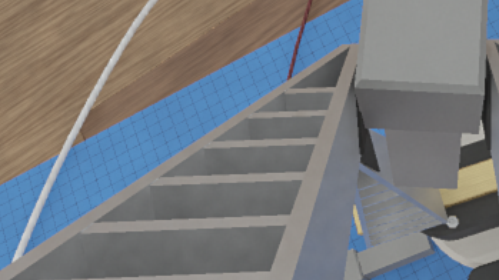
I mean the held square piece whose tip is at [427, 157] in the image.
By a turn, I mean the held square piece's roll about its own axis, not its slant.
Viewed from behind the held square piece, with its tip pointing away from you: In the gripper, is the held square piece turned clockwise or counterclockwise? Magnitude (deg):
5 deg clockwise
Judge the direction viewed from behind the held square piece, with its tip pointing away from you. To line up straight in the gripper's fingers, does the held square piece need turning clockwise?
No
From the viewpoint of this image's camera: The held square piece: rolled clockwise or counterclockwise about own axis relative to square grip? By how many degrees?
5 deg clockwise
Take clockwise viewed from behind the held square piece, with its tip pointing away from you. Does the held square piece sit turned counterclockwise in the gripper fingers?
No
